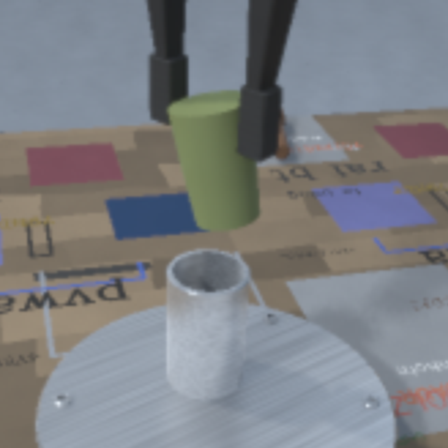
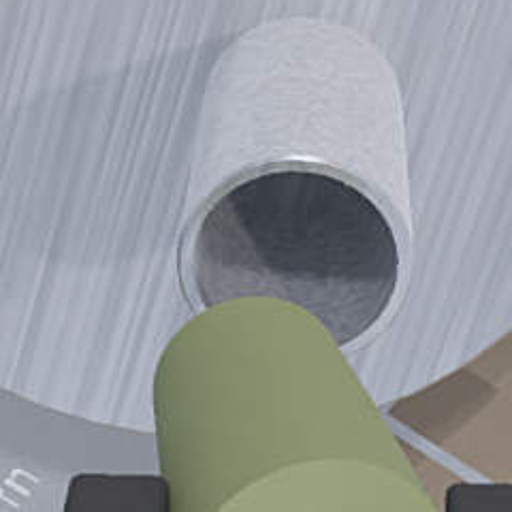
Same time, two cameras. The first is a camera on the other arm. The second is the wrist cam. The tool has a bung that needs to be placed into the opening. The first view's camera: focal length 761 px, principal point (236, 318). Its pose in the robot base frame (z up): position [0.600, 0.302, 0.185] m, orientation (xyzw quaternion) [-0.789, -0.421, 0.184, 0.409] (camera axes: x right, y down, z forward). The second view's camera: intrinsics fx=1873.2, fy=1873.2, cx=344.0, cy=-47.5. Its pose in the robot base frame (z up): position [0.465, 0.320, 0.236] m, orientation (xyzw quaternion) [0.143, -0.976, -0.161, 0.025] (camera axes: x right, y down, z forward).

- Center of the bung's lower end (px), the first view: (228, 217)
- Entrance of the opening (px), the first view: (208, 271)
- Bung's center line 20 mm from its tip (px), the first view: (217, 149)
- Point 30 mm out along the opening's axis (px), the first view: (212, 180)
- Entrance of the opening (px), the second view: (295, 264)
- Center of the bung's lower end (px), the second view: (248, 384)
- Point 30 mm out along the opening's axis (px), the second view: (288, 423)
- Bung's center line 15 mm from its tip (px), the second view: (276, 465)
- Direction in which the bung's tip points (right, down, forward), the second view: [-0.22, -0.27, 0.94]
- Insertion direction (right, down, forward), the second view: [0.00, -0.32, 0.95]
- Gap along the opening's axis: 1.90 cm
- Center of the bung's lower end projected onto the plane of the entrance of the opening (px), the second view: (256, 288)
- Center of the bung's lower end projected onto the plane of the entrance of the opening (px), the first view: (225, 272)
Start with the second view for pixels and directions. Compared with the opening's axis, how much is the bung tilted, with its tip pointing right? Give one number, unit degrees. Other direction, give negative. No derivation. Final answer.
-12.3
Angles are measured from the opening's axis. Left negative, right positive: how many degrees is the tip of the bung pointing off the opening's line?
-12.3°
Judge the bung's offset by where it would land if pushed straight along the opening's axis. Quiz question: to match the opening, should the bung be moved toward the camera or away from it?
Toward it
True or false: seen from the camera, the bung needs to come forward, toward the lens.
True
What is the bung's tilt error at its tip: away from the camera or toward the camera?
The tip is off by 3.7° away from the camera.
